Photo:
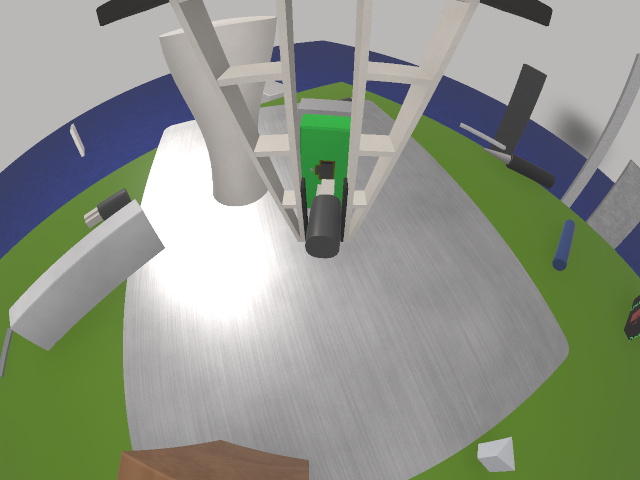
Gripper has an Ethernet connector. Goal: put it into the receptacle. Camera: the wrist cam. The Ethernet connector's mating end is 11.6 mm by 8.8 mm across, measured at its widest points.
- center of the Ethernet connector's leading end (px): (328, 188)
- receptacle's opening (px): (326, 170)
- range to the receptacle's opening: 14.8 cm
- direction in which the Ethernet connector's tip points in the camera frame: [0.07, -0.69, 0.72]
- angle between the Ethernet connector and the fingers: 81 degrees
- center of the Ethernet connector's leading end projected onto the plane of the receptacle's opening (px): (328, 175)
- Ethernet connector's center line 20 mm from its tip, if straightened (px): (326, 215)
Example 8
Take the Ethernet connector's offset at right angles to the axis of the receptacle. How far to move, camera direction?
3.5 mm toward the camera.
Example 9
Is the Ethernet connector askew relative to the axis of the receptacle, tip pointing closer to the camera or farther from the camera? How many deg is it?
6 degrees farther
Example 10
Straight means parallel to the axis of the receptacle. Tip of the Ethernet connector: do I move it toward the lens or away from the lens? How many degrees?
Toward the lens, 6°
